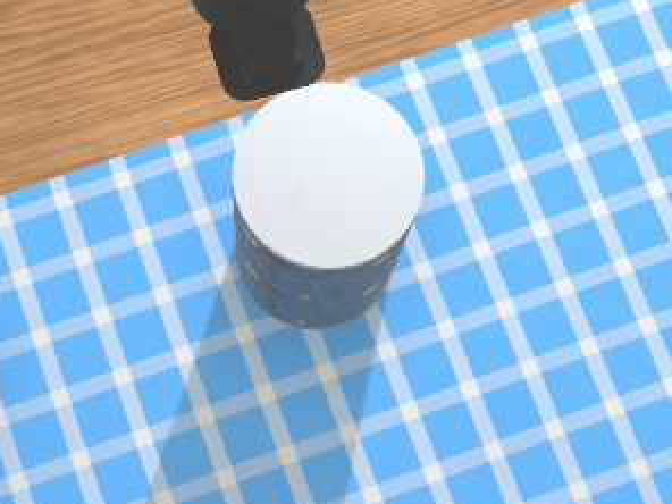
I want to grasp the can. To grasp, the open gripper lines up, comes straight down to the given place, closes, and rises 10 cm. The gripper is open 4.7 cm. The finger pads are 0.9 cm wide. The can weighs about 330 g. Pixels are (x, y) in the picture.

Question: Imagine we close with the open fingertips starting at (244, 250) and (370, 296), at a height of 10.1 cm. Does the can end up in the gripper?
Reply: No.
